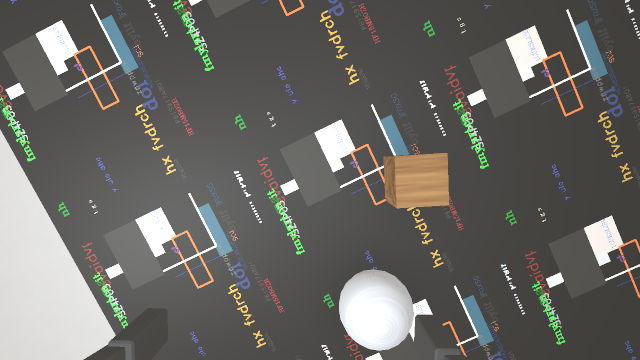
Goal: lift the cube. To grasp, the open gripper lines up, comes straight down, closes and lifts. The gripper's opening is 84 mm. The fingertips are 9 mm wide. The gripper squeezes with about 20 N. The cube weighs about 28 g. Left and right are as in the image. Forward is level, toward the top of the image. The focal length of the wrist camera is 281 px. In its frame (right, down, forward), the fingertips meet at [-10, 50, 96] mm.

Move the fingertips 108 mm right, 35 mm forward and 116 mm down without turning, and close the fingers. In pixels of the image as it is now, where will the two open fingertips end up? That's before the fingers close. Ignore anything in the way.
[397, 187] and [511, 189]

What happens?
A finger hits the cube on the way in.

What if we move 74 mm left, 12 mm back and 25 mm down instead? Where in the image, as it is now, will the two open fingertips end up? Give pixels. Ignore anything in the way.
[34, 314] and [225, 319]

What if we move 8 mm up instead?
[154, 339] and [422, 346]

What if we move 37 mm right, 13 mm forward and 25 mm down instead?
[284, 260] and [483, 265]

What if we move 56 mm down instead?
[225, 263] and [380, 266]

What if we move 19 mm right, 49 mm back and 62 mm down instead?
[263, 341] and [409, 344]

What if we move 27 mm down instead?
[202, 288] and [394, 292]
